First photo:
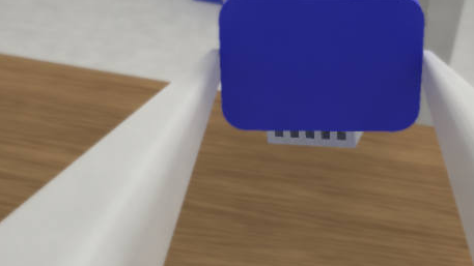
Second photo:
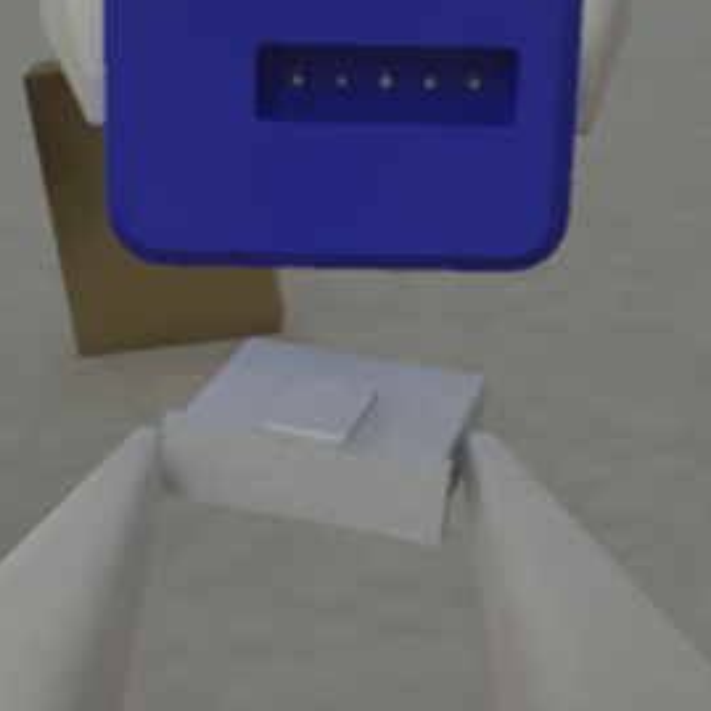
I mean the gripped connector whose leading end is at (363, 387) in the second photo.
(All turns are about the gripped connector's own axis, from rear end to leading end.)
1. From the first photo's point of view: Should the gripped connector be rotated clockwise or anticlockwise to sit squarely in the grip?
Clockwise
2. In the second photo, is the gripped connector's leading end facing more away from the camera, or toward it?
Away
